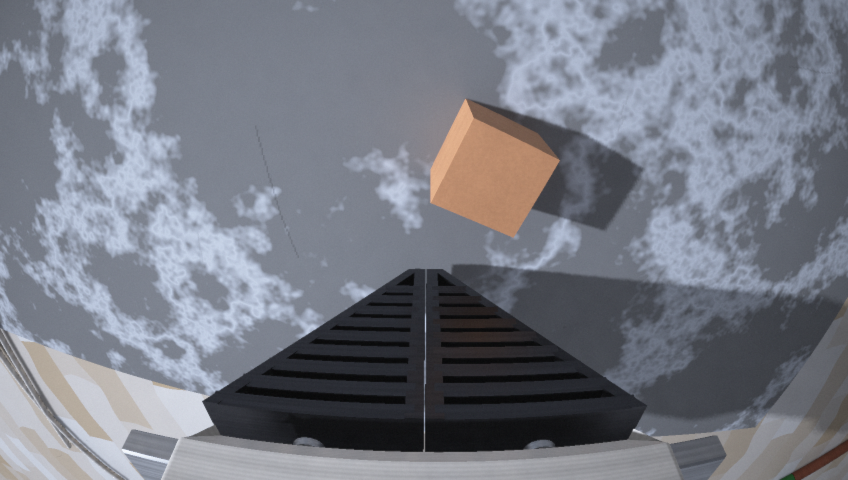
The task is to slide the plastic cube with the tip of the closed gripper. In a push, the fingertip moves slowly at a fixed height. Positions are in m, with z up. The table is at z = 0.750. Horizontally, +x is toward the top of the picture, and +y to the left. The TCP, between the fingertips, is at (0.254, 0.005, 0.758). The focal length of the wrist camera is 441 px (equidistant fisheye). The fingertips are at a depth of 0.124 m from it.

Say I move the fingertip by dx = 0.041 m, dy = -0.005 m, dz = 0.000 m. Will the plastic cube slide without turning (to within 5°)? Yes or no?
No
